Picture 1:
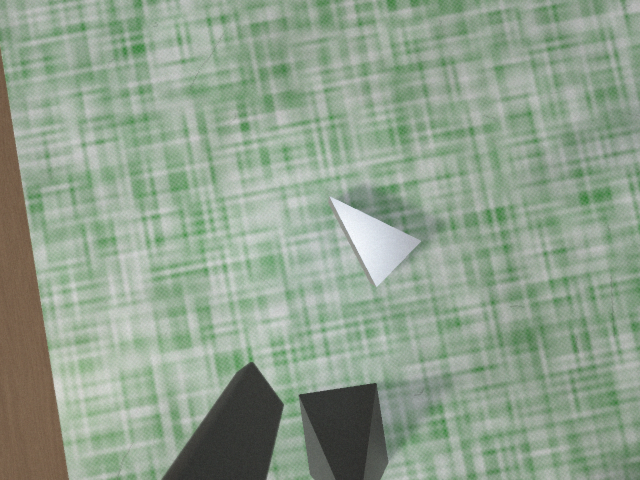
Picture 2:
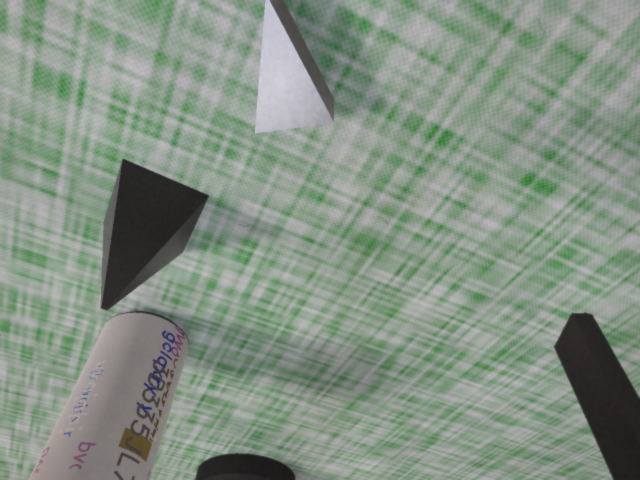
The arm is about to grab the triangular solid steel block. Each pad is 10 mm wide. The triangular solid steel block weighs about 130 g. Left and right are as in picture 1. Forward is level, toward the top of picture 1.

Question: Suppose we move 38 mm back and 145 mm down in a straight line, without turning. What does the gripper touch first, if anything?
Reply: The table
